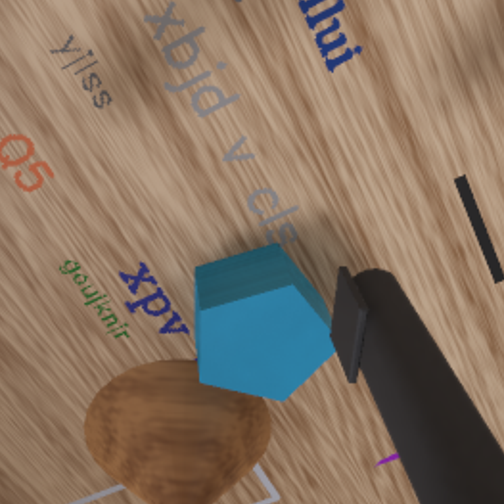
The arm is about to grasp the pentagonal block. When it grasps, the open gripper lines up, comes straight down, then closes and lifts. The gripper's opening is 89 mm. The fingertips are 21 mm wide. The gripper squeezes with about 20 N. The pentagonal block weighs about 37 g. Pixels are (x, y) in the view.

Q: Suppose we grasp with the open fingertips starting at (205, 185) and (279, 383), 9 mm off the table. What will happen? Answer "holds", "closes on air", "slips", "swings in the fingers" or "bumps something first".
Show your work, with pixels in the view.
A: Way in: clear.
The fingers overlap it by 16 mm from their tips.
Width at the pads: 46 mm
Once gripped, the pads press on it head-on.
Weight: about 37 g
Center of mass: (257, 322), 1 mm horizontally from the middle of where it's gripped
The pads can hold that.
Answer: holds
